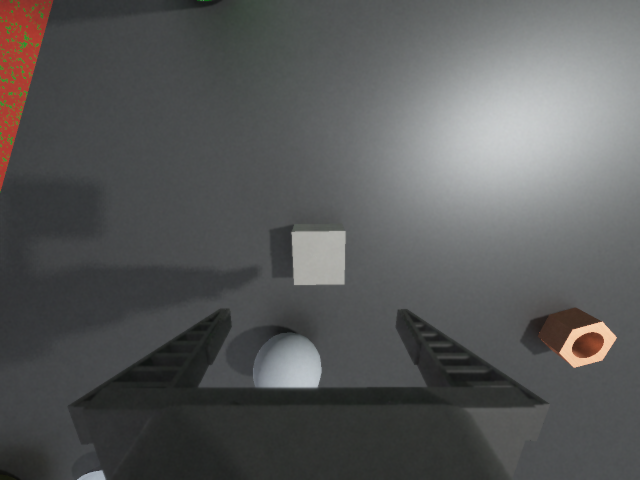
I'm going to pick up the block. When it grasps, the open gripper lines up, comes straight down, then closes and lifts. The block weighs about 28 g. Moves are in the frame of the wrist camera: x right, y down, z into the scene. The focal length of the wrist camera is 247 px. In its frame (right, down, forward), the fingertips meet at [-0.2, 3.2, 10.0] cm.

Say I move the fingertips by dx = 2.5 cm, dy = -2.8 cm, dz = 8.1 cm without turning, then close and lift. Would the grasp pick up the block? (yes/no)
no
